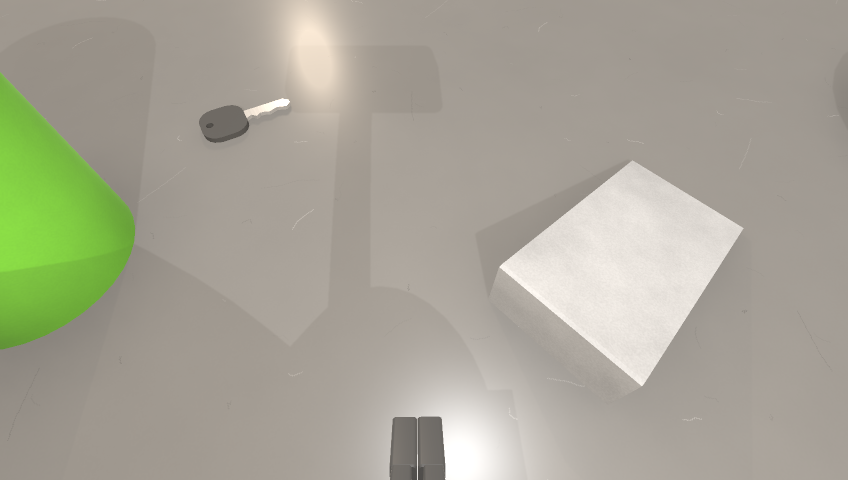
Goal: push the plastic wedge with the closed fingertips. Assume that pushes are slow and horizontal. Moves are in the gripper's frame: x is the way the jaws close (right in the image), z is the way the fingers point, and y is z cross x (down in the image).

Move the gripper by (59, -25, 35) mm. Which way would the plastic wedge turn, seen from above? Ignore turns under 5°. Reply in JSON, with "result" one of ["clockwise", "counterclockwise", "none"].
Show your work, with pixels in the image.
The push goes from (417, 427) to (569, 303).
In the image, it goes mostly right.
The center of mass is at (610, 274). Projected to the push's height, it's at (615, 267).
The push's line passes through the center of mass.
Pushing right, through the center of mass, slides it with almost no turn.
Answer: {"result": "none"}

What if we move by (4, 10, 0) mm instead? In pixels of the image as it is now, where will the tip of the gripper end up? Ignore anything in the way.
(429, 449)
